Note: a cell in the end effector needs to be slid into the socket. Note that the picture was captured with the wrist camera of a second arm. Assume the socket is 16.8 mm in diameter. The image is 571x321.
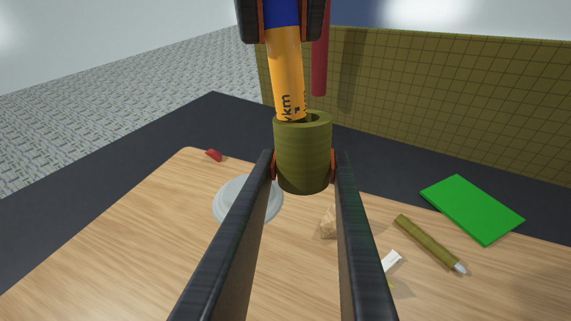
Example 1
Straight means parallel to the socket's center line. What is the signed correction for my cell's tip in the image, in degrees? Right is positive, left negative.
-4.3°
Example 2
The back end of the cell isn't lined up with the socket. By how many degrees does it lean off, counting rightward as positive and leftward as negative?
-4.3°
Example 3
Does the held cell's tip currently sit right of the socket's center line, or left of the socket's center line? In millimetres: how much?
5 mm left
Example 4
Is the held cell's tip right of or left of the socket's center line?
left
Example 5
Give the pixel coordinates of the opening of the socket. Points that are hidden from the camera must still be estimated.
(302, 117)
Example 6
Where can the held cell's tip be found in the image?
(291, 116)
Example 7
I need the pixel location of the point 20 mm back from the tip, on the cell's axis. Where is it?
(286, 71)
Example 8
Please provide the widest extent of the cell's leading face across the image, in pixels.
30
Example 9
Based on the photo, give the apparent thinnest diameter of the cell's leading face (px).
9
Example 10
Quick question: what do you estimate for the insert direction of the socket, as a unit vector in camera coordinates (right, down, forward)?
[0.04, 0.88, 0.47]
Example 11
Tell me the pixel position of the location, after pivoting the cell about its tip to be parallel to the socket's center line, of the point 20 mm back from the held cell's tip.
(290, 71)
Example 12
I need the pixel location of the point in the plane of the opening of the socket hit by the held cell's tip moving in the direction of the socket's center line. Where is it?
(292, 118)
